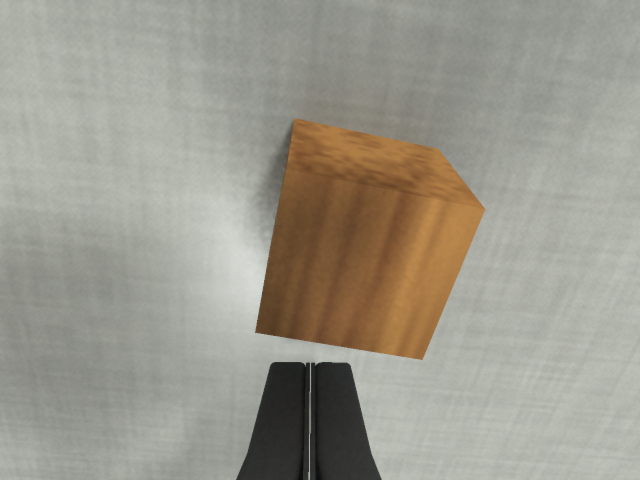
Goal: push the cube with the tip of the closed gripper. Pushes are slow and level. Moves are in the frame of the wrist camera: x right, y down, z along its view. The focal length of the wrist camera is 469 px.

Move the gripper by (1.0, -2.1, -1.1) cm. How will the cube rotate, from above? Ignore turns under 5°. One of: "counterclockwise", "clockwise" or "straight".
counterclockwise
